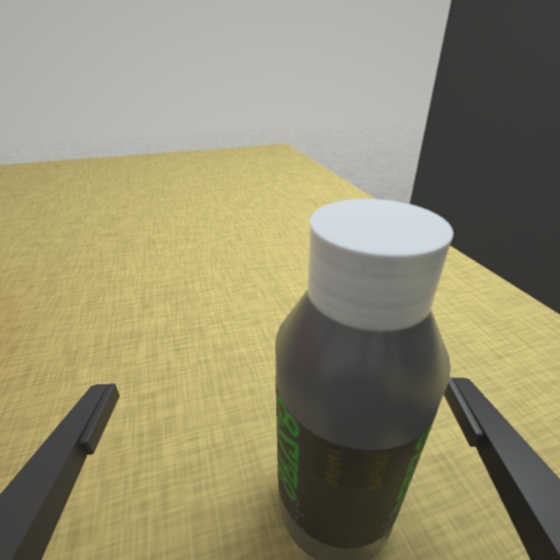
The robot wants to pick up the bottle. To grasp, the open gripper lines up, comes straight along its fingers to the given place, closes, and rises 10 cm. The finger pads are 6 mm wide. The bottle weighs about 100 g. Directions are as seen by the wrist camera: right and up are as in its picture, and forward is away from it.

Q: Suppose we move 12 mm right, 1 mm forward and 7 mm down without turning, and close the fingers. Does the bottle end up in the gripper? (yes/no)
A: yes
